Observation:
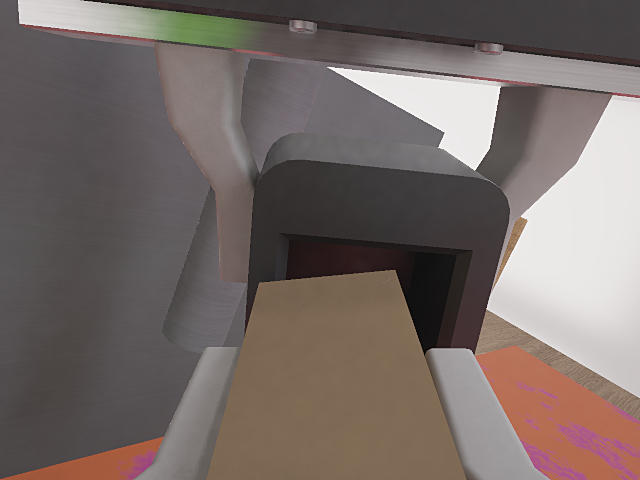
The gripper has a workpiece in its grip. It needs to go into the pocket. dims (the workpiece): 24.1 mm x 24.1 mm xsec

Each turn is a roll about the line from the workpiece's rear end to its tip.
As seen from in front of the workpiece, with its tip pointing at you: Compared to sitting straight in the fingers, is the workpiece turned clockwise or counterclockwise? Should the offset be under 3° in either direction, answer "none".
Clockwise

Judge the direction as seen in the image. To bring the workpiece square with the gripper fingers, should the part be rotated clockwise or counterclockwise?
Clockwise

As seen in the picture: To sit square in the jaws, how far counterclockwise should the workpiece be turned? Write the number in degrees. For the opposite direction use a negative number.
-6

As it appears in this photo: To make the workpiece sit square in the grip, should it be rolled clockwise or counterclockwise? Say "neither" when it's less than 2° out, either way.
Clockwise
